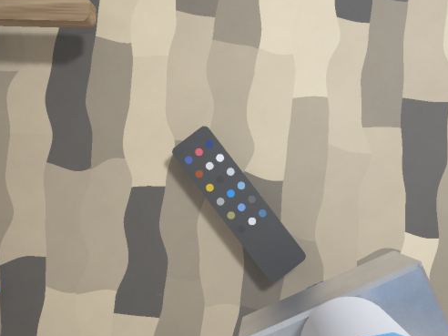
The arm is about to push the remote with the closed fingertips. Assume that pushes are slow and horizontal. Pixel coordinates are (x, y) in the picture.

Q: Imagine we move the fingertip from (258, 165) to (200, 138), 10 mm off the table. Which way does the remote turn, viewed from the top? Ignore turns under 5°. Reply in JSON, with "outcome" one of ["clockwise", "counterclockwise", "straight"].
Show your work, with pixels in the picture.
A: In the picture, it goes mostly left.
The center of mass is at (239, 203).
The push's line passes above the center of mass.
Pushing left, above the center of mass, turns it counterclockwise.
Answer: {"outcome": "counterclockwise"}
